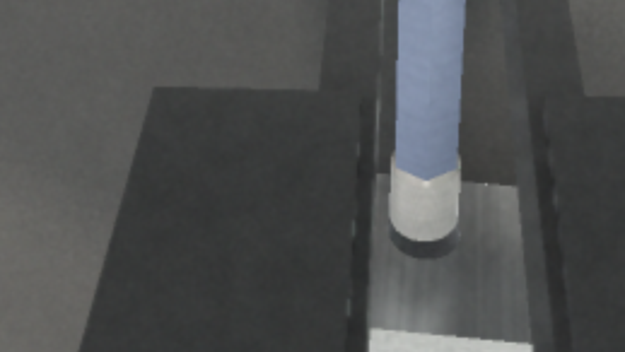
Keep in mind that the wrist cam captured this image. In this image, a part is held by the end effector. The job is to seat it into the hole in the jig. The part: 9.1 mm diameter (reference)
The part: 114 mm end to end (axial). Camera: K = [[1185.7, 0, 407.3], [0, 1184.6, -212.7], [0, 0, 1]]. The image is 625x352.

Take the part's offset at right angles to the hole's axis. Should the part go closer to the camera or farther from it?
Farther
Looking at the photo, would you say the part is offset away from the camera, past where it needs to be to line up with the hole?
No
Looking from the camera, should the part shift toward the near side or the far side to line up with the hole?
Far side
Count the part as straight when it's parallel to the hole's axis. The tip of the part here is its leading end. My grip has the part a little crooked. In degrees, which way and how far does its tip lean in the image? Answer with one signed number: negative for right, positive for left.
-3.1°
